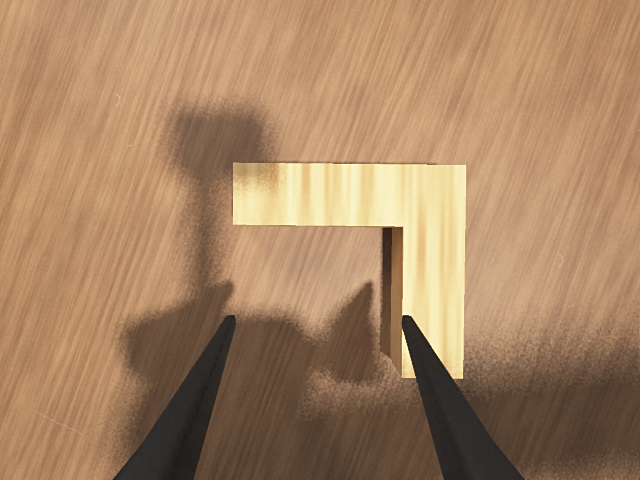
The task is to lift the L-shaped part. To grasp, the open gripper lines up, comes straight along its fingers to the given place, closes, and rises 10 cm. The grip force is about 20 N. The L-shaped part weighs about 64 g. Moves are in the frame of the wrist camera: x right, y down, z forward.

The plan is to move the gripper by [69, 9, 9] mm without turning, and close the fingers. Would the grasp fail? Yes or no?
Yes
